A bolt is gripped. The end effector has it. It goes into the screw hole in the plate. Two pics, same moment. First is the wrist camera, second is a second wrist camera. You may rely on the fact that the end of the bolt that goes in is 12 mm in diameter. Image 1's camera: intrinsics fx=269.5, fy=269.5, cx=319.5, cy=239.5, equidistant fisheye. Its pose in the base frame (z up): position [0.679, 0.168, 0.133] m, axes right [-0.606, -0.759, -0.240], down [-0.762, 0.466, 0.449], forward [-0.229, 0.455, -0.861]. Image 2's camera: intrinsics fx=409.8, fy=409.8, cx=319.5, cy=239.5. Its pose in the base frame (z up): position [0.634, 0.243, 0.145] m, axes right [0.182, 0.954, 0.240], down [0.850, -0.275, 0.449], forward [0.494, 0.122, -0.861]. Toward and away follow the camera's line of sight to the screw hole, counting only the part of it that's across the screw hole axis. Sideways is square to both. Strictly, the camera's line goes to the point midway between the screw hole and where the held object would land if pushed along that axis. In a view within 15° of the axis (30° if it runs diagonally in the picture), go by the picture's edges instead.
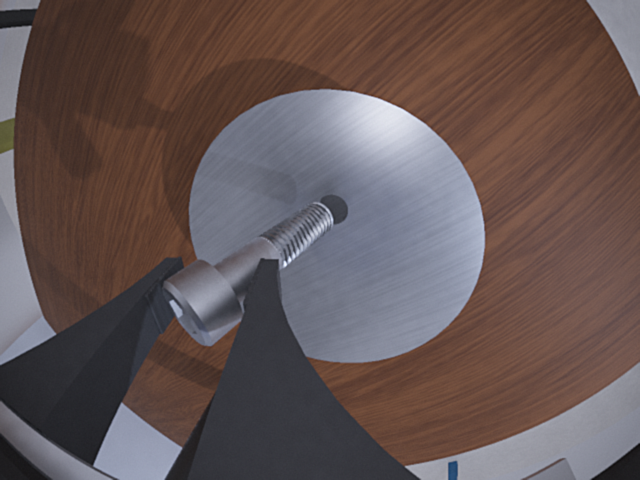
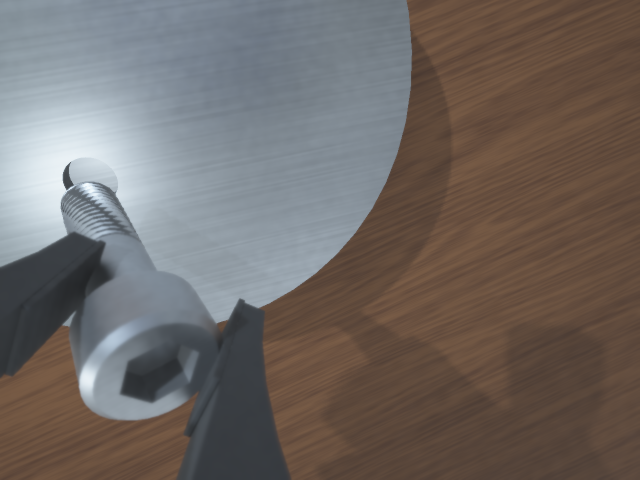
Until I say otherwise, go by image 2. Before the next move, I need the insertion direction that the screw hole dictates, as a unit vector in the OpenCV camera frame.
[-0.24, -0.45, 0.86]
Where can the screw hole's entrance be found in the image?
(90, 181)
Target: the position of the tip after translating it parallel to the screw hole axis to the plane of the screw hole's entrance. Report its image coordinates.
(100, 188)
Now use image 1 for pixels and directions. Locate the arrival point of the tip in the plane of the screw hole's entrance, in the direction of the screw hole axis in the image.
(326, 206)
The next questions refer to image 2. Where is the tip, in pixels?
(89, 204)
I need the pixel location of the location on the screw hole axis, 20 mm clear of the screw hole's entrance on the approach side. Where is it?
(67, 213)
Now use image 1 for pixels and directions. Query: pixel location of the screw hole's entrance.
(332, 209)
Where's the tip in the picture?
(319, 217)
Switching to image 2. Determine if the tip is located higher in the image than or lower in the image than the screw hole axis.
lower
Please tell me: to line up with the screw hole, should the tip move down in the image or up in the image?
up
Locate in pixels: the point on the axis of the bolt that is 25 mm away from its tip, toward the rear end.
(112, 257)
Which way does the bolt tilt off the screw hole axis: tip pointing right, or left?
left
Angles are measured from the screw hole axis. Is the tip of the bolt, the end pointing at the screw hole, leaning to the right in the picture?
No
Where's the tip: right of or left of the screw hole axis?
right
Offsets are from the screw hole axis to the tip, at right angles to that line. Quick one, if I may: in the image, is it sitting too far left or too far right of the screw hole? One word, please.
right
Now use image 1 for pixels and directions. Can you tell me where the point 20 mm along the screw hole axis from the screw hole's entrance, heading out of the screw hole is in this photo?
(319, 231)
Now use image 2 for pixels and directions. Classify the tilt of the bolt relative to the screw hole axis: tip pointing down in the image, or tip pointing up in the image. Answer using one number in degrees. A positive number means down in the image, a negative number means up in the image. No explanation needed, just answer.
-5
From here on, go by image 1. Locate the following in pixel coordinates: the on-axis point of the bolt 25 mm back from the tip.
(271, 252)
